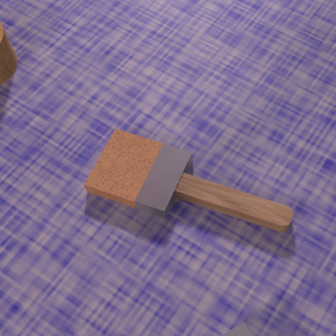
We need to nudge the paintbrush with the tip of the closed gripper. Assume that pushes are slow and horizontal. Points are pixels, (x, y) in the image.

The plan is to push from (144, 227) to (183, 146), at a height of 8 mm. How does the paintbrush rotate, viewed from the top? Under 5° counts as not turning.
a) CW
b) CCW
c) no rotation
a
